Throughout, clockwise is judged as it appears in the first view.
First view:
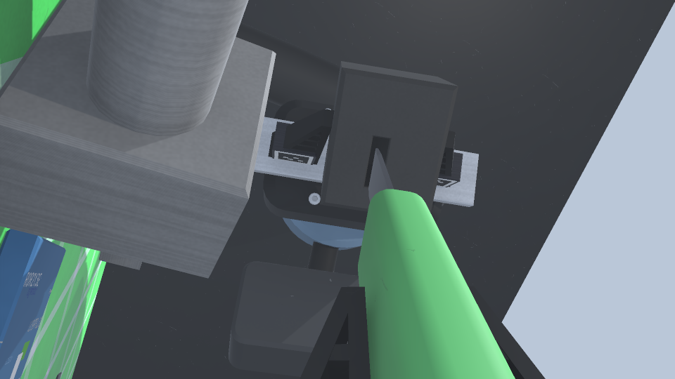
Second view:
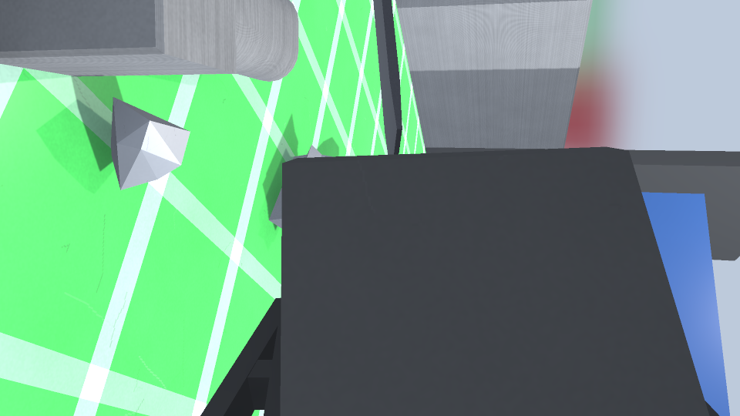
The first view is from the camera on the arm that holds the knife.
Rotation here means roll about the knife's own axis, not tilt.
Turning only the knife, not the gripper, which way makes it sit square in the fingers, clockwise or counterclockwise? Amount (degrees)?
9.5 degrees counterclockwise

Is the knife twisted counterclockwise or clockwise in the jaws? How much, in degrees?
9.5 degrees clockwise
